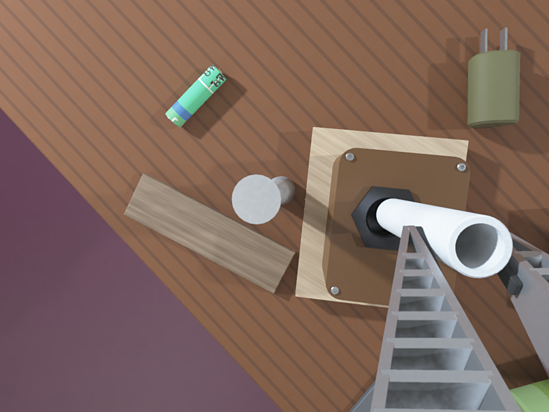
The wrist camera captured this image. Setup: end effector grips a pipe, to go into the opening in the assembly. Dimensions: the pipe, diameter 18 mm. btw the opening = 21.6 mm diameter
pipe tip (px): (393, 214)
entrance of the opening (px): (387, 218)
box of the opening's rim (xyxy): [367, 199, 407, 237]
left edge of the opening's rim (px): (367, 218)
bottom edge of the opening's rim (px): (387, 237)
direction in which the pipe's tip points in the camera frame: [0.08, -0.07, 0.99]
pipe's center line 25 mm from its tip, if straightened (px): (405, 219)
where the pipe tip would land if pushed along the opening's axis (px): (392, 214)

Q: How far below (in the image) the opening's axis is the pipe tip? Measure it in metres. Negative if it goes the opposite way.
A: -0.002

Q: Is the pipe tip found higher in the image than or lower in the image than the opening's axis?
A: higher

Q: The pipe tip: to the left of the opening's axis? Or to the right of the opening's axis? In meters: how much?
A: 0.003 m right

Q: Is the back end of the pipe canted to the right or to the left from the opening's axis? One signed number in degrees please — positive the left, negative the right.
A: 0
